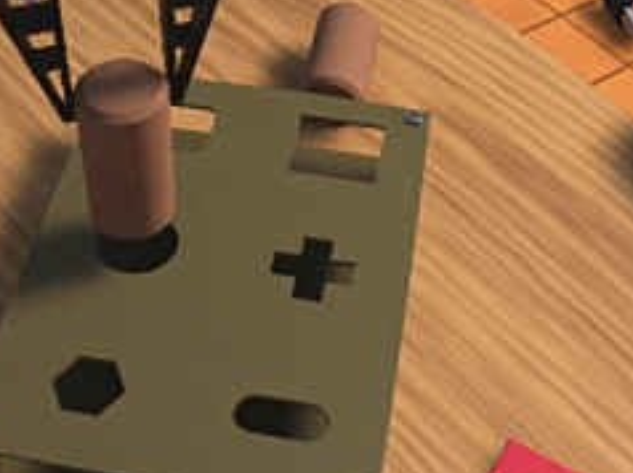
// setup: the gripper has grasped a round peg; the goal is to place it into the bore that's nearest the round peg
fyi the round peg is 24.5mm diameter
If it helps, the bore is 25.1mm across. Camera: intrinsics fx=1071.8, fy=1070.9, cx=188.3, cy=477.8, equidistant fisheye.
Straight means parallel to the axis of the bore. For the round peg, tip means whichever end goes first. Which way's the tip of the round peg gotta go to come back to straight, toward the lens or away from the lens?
Toward

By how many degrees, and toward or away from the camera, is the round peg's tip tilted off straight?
4 degrees, away from the camera.
